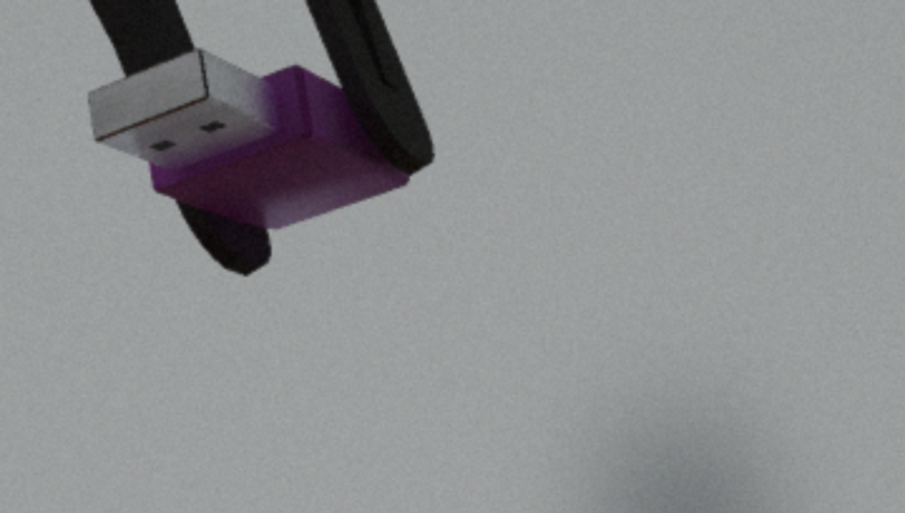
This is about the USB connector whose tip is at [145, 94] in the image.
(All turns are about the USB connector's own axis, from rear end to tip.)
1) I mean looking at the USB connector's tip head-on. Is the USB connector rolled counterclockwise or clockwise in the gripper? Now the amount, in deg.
clockwise, 13°
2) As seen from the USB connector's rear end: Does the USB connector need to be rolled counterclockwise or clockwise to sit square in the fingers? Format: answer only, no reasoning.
clockwise
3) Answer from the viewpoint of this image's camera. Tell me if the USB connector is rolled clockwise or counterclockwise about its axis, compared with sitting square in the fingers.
clockwise
